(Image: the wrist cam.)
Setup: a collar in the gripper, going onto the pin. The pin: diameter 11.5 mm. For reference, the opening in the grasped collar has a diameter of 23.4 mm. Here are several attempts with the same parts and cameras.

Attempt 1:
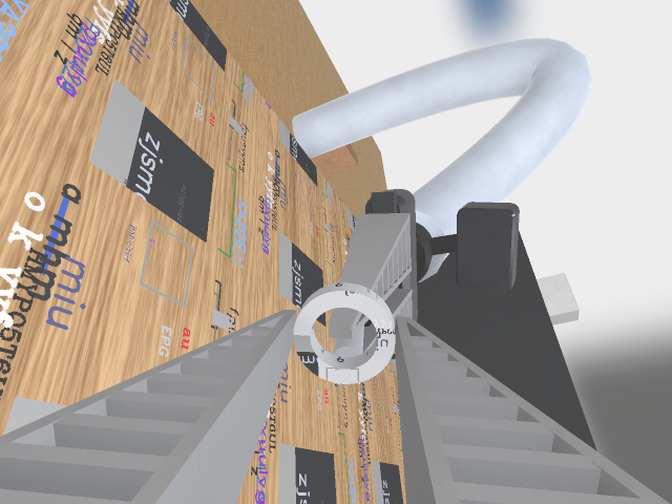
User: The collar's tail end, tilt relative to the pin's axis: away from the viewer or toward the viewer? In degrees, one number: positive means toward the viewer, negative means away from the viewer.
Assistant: -3.2
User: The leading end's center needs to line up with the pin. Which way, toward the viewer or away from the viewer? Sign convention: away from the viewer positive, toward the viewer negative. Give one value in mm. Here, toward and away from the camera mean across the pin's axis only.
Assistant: 13.3

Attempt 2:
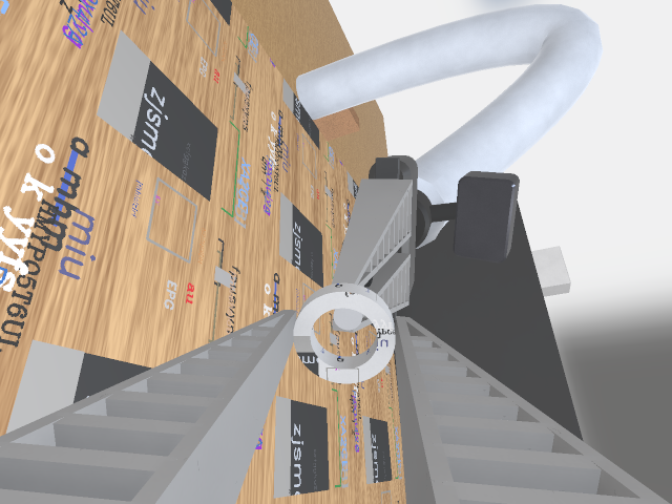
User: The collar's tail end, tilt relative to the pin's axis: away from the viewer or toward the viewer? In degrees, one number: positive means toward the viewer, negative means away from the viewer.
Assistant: -0.2
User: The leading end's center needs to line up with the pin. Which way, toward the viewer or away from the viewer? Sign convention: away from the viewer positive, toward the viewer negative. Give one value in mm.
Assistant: 2.4

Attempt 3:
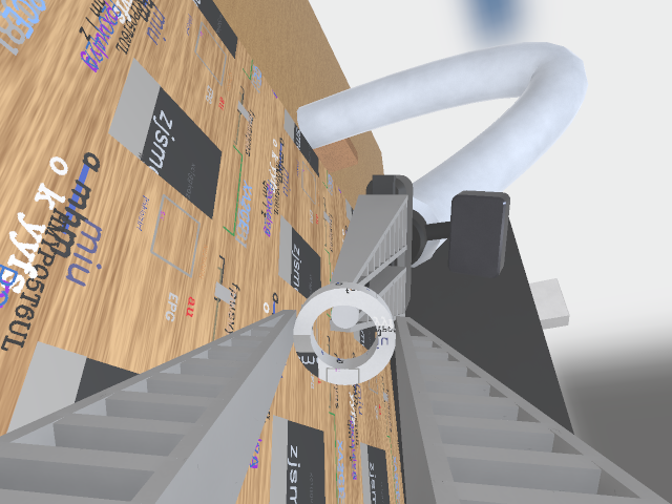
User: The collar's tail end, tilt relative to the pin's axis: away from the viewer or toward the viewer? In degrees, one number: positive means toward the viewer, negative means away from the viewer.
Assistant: 1.4
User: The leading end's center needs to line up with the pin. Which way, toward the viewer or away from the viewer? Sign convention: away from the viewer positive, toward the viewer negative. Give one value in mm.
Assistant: 3.2

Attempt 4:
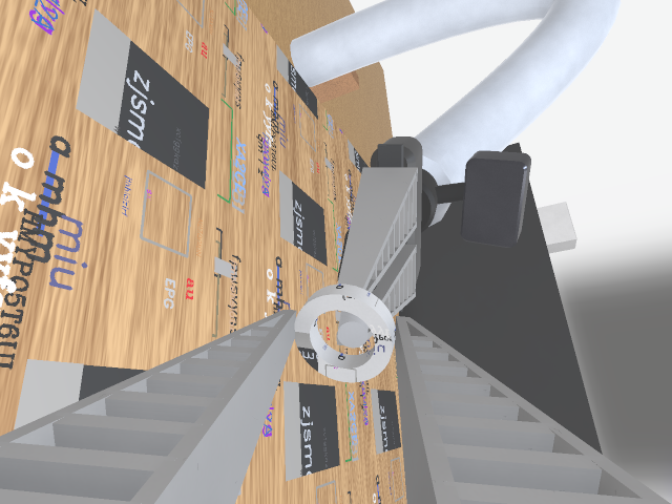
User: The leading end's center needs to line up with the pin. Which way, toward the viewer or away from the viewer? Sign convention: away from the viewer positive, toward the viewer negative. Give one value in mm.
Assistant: 5.2

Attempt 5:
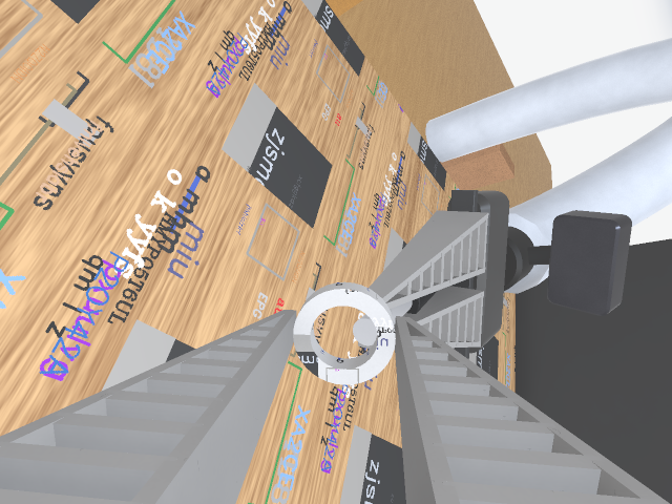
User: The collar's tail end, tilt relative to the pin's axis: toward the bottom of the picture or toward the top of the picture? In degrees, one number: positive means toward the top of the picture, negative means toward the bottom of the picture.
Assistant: -1.8
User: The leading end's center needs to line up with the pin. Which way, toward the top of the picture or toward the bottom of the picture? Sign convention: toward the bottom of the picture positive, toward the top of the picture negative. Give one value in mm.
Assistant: 7.8

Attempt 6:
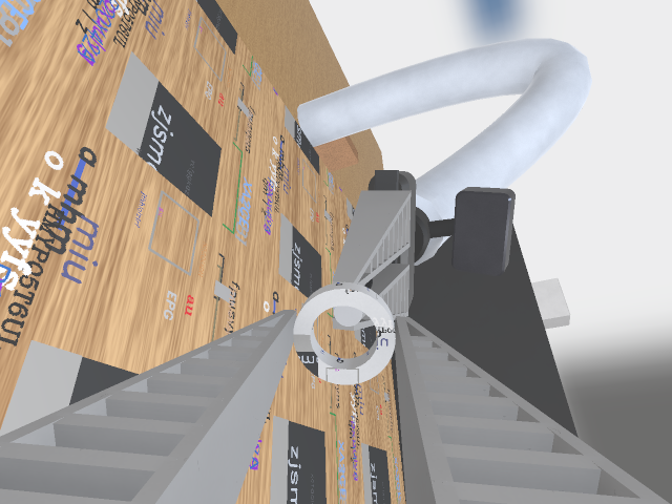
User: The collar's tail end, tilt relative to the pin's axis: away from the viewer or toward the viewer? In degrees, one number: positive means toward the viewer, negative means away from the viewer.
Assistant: 0.0
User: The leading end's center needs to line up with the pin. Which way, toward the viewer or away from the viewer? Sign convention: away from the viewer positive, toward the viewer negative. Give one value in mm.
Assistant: 0.0

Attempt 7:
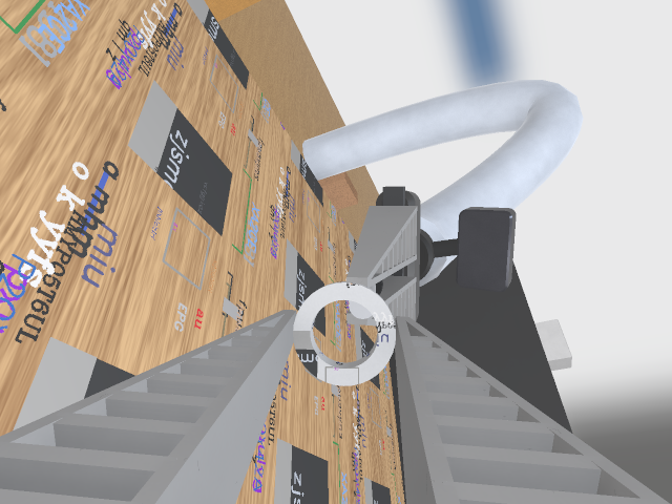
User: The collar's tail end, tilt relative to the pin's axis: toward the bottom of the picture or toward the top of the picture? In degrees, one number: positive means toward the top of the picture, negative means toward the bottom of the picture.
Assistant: 7.6
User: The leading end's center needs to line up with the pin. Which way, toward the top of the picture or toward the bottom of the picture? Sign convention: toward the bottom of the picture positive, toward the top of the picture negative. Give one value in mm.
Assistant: -3.4

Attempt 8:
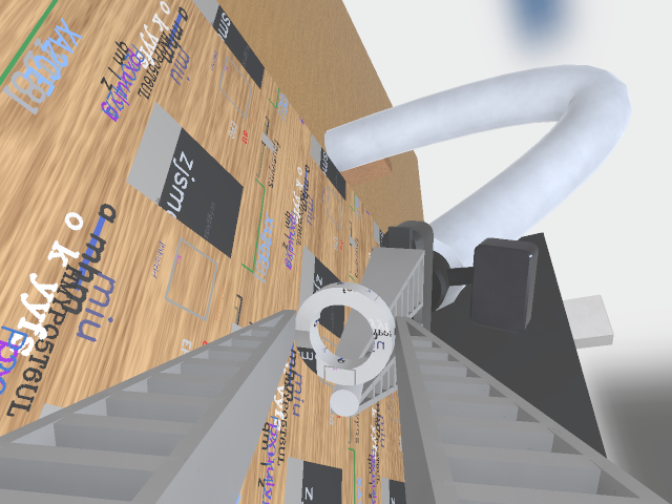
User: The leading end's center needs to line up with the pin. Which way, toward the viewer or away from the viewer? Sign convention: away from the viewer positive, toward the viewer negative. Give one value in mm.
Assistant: 32.2
